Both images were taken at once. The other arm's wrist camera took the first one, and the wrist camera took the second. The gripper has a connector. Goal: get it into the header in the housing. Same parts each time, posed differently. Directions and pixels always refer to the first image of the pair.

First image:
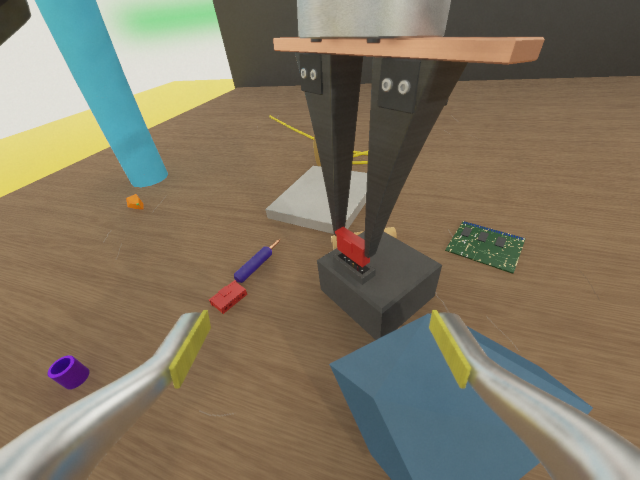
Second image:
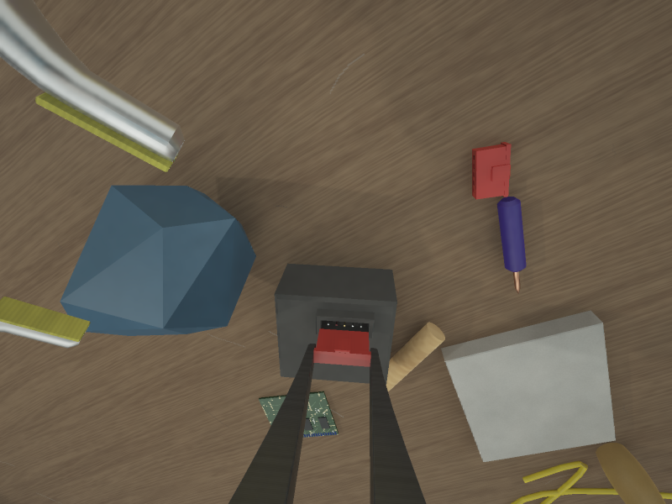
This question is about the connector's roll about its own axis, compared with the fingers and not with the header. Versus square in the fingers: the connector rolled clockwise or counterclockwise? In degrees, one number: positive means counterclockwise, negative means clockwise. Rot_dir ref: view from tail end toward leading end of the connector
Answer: 0
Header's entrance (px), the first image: (353, 262)
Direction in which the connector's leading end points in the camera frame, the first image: [0.09, 0.77, 0.63]
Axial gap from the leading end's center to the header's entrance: 6 mm

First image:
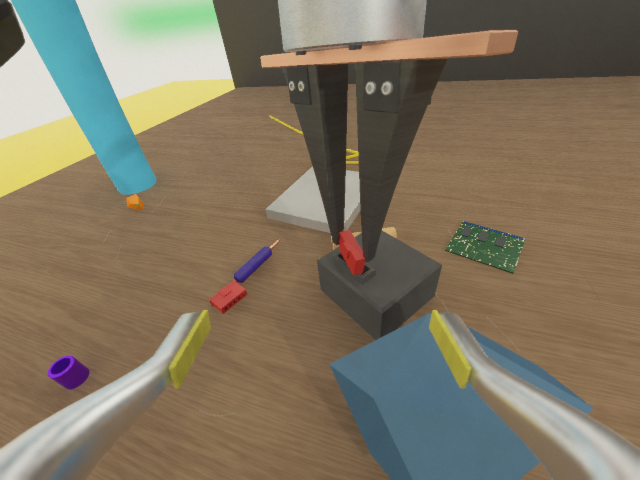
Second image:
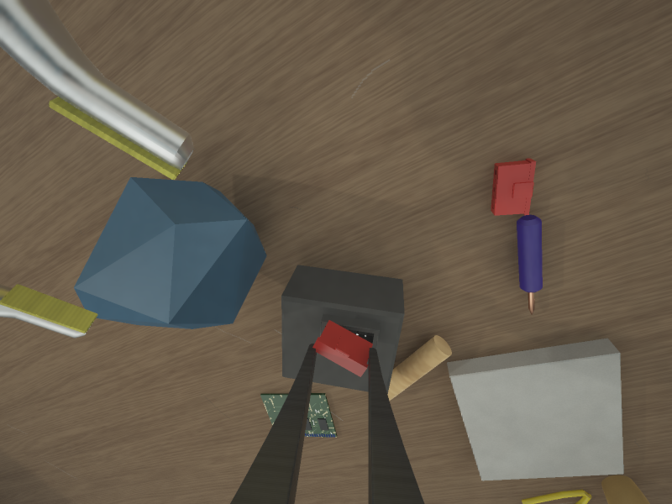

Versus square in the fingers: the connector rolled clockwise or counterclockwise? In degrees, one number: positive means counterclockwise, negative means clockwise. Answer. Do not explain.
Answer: -21
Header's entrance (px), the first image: (353, 262)
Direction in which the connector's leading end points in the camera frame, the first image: [-0.02, 0.70, 0.72]
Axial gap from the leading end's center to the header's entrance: 3 mm
